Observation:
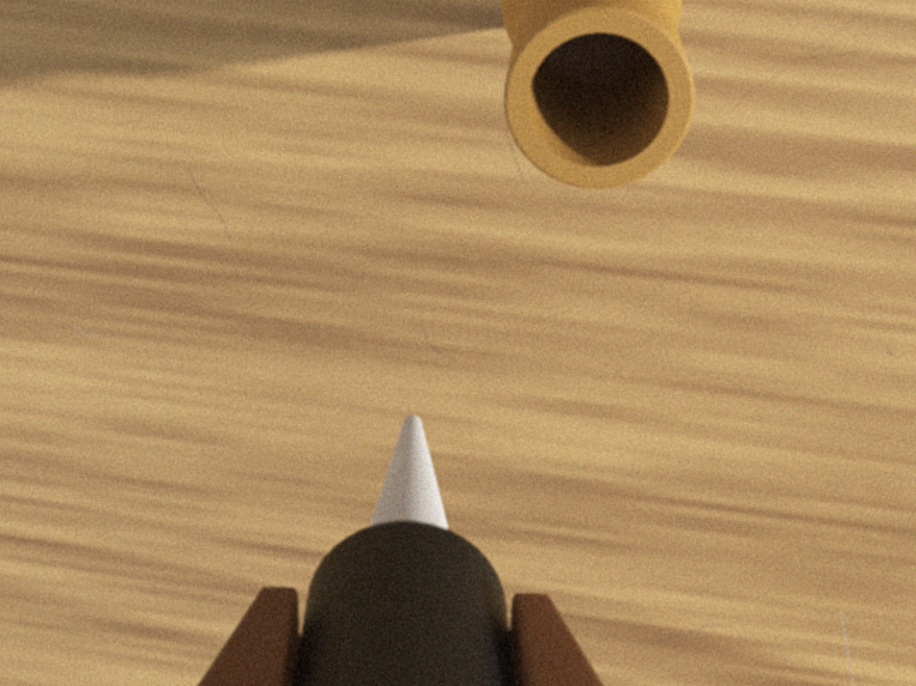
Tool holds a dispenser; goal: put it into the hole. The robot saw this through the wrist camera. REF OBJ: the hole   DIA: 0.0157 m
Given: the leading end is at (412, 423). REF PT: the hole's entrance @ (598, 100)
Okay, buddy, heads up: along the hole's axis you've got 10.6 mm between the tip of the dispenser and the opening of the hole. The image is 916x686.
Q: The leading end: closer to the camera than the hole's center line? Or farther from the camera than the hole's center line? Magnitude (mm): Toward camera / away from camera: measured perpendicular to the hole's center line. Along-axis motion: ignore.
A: Farther, 38.3 mm
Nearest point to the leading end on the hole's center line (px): (600, 127)
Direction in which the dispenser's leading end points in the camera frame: [0.04, -0.26, 0.96]
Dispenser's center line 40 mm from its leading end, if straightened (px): (360, 647)

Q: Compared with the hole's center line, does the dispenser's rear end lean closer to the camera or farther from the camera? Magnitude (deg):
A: Closer, 5.5 deg

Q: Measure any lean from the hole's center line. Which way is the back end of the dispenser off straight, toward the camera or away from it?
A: Toward the camera, by 5.5°.
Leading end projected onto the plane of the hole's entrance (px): (421, 381)
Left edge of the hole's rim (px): (528, 92)
